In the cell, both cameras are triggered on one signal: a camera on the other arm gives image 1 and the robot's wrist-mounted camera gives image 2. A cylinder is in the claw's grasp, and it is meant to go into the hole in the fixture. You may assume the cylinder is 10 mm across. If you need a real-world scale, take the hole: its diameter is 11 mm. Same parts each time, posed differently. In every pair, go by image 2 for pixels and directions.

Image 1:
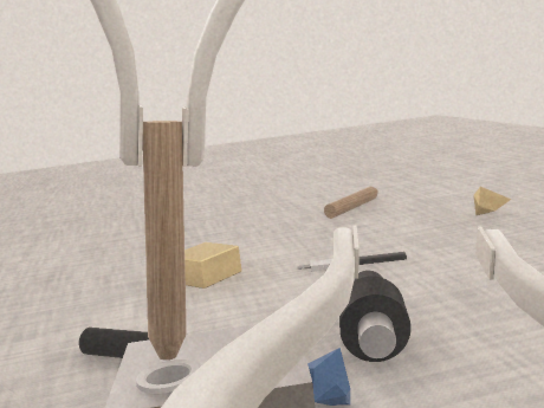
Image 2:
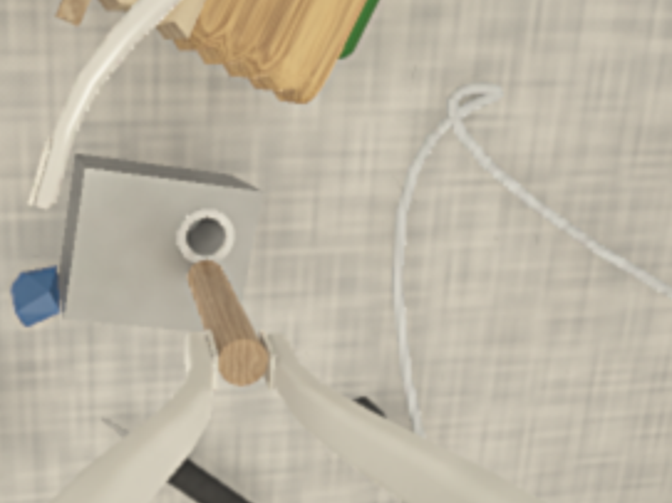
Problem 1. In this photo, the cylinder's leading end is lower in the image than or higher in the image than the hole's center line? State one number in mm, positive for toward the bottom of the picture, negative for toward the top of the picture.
9.4

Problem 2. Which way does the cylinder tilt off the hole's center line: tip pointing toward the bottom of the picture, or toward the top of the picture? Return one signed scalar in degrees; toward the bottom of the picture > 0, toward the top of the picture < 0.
-1
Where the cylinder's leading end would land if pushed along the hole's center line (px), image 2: (202, 270)

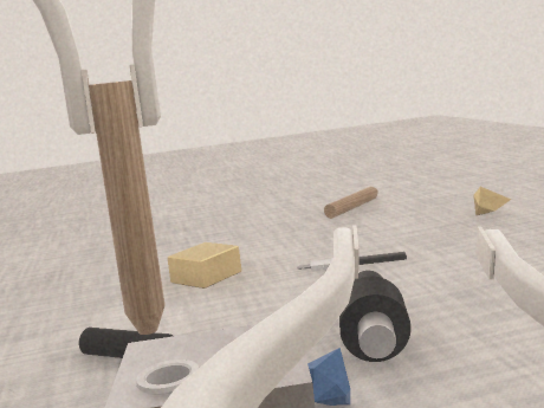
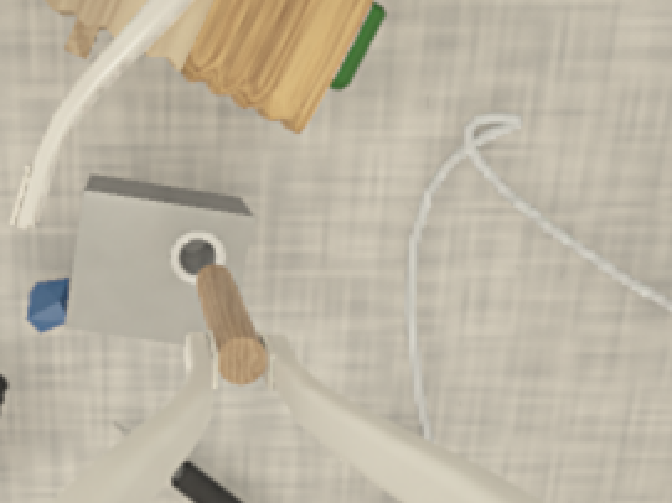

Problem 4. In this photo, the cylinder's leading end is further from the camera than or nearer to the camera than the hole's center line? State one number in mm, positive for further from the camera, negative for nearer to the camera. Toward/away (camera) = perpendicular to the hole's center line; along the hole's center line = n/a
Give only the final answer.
3.2

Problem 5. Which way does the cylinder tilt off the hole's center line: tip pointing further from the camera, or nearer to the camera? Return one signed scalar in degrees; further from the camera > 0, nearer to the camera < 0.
0
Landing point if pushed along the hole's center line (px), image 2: (208, 265)

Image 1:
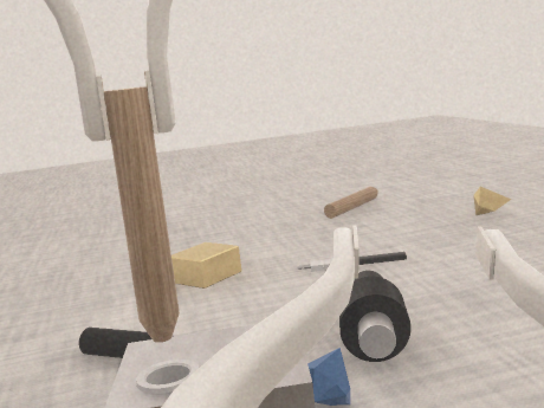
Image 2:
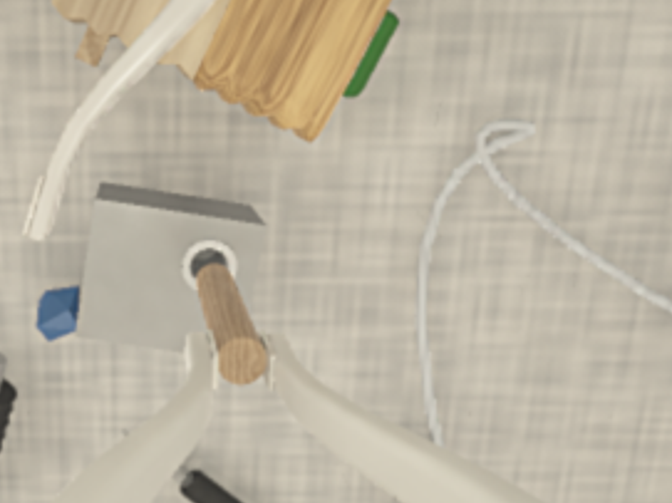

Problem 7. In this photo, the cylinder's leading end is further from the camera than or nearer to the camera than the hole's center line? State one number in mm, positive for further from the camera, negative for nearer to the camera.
0.0

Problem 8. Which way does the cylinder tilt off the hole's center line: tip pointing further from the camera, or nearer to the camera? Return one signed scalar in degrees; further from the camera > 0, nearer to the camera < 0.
0
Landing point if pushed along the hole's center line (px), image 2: (209, 266)

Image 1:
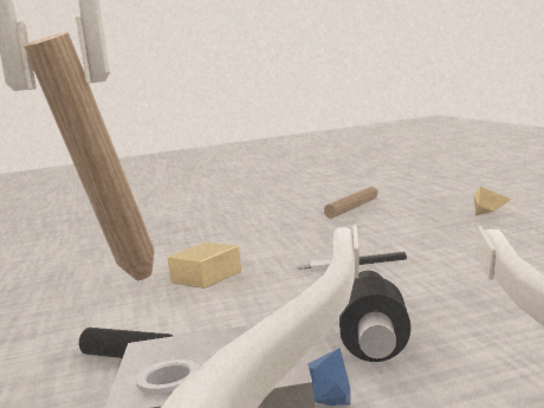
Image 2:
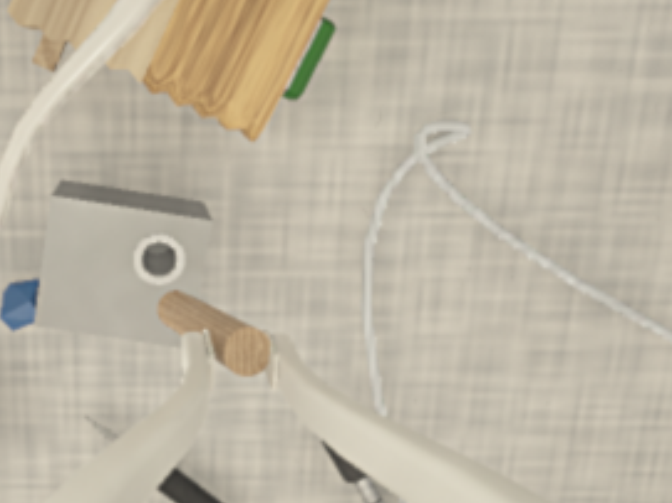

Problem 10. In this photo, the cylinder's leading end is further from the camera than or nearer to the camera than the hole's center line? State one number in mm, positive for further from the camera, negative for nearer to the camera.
7.0

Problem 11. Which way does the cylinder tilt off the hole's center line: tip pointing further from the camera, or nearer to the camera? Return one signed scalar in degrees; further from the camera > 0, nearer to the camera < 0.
8
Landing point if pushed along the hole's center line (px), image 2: (166, 281)
